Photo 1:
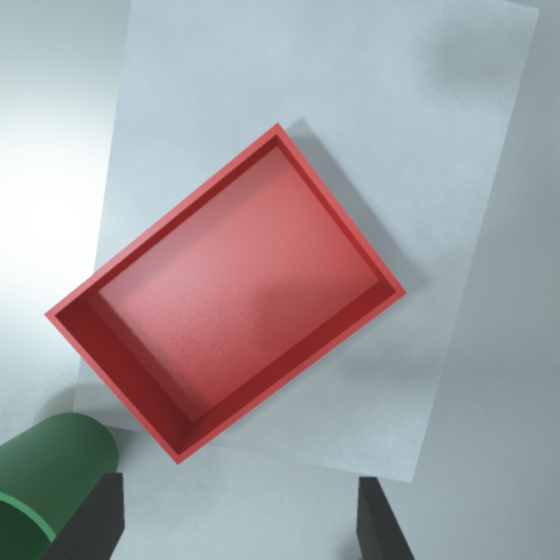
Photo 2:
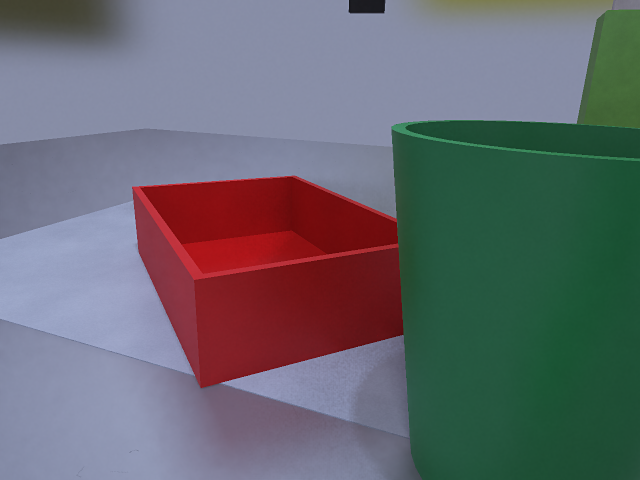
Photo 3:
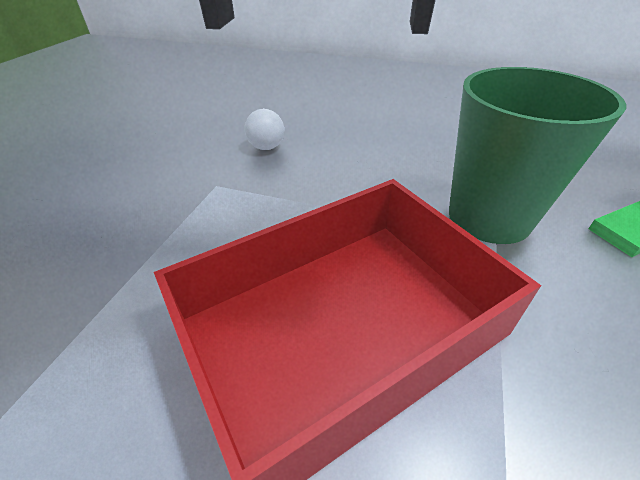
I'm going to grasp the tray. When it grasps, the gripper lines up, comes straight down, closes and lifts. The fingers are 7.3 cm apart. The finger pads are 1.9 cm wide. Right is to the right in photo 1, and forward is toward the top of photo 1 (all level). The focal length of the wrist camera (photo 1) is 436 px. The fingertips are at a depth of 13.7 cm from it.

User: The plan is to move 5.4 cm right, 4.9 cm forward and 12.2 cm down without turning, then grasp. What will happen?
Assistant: It's held firmly, and lifts cleanly.
